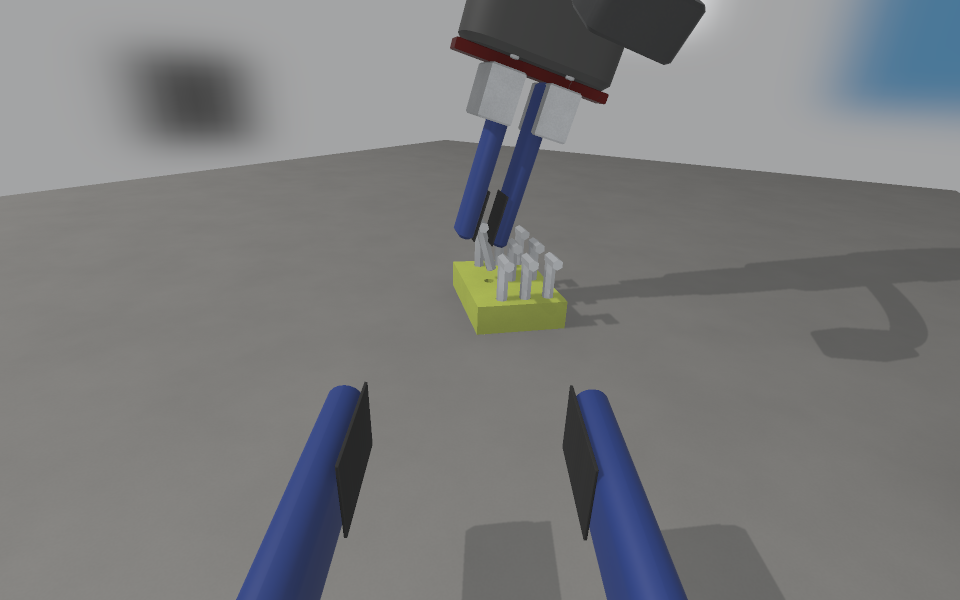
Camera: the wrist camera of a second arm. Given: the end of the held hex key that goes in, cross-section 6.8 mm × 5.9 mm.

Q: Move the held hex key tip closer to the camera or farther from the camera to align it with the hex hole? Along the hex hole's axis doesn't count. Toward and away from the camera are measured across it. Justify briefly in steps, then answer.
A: Leading end at [491, 269], hex hole at [489, 280]
Gap along the axis ≈ 6.5 mm
Pushed straight in, it lands at [490, 278]
Its miss has a component of 2.4 px farther from the camera
Scale that way ≈ 0.54 px/mm
Offset = 2.4 / 0.54 = 4.4 mm
So: closer
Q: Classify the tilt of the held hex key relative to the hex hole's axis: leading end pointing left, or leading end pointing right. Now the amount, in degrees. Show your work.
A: Leading end at [491, 269]
20 mm back along its center line: [484, 241]
If it were straight, that would be at [492, 240]
The difference has a component of 8.5 px left
At about 1.55 px/mm, that's 8.5 / 1.55 = 5.5 mm
Its top leans asin(5.5 / 20) = 16° that way, so its leading end points right
So: 16° right
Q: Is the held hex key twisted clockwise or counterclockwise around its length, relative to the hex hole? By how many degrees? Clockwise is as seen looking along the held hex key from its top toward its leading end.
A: Hard to tell from this view: probably between 24° clockwise and 22° counterclockwise. A closer look or another angle would help.
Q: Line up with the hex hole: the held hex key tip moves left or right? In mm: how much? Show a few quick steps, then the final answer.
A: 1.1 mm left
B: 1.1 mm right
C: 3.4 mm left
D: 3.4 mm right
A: Leading end at [491, 269], hex hole at [489, 280]
Gap along the axis ≈ 6.5 mm
Pushed straight in, it lands at [490, 278]
Its miss has a component of 1.6 px right
Scale that way ≈ 1.51 px/mm
Offset = 1.6 / 1.51 = 1.1 mm
So: A
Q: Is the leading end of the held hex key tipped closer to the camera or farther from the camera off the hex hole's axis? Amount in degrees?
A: 4° farther
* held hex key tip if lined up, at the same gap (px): [489, 271]
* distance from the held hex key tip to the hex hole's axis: 4.6 mm
